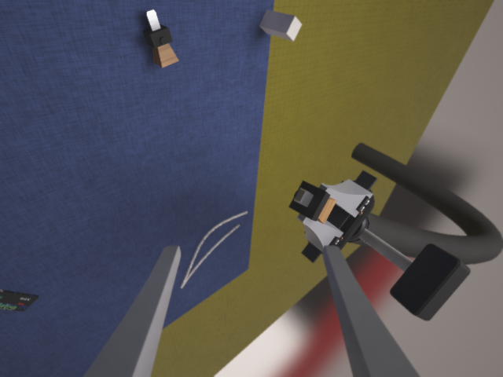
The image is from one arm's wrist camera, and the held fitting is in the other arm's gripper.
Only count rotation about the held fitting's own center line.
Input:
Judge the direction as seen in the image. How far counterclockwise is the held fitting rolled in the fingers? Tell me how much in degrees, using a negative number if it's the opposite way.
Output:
8.2
